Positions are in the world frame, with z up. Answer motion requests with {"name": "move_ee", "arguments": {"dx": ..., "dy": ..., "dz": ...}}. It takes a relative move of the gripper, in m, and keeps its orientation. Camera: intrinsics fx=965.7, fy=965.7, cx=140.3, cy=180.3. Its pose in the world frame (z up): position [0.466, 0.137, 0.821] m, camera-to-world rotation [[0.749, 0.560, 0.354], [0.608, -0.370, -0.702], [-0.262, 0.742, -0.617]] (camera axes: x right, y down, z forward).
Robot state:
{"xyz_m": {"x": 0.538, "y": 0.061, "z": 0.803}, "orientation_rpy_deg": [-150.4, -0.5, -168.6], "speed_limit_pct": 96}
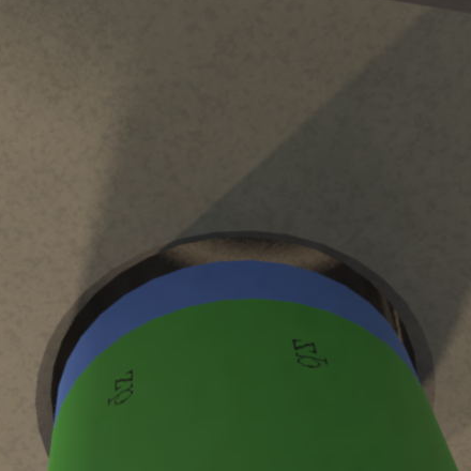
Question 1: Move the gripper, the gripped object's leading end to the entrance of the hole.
{"name": "move_ee", "arguments": {"dx": 0.000, "dy": 0.000, "dz": 0.000}}
